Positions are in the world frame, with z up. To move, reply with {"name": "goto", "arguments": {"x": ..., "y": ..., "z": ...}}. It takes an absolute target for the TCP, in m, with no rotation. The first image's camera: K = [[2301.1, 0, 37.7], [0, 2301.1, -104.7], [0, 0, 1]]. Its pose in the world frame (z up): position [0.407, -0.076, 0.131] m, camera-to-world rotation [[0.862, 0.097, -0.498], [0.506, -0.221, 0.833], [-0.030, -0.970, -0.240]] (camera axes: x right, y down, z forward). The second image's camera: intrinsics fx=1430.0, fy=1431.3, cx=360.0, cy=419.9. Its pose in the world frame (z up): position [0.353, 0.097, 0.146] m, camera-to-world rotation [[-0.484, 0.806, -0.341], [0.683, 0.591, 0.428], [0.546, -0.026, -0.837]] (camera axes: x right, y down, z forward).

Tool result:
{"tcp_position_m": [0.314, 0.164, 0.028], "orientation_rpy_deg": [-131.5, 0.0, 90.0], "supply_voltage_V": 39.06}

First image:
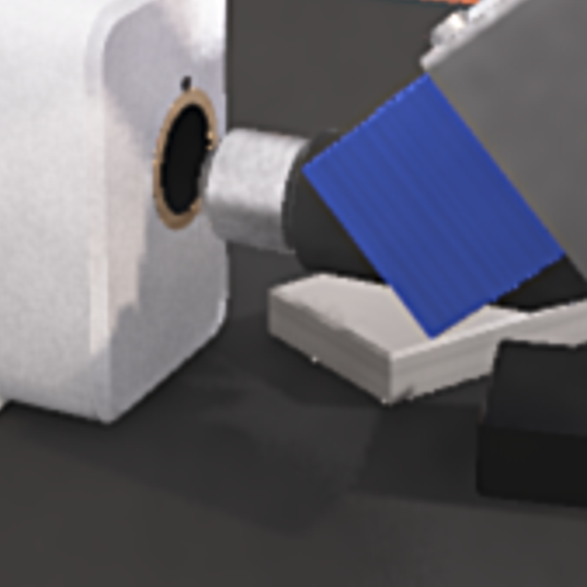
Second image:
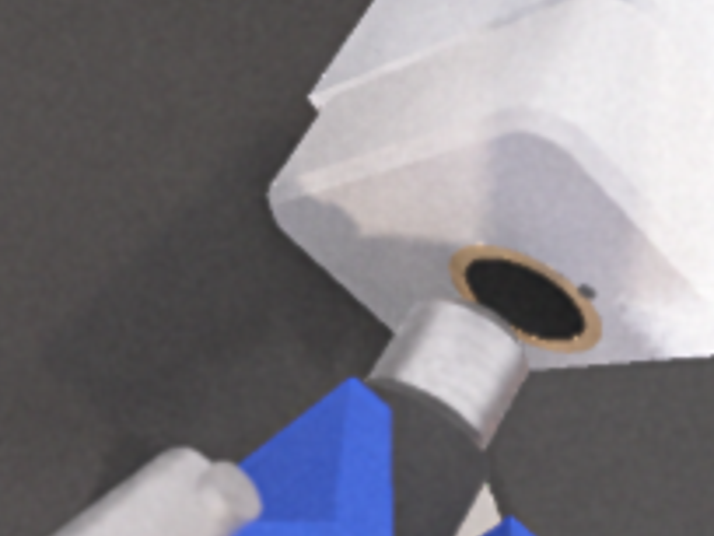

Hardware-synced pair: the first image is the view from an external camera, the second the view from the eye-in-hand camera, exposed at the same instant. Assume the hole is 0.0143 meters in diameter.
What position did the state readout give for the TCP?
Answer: [0.314, 0.164, 0.028]

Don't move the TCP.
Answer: {"name": "goto", "arguments": {"x": 0.314, "y": 0.164, "z": 0.028}}
